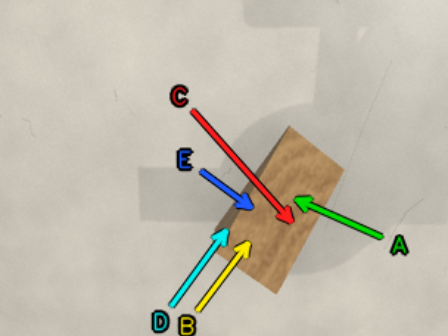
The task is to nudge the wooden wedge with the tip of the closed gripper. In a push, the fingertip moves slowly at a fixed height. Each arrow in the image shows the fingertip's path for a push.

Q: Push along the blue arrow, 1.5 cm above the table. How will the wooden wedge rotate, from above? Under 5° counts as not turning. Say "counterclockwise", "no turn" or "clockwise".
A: no turn
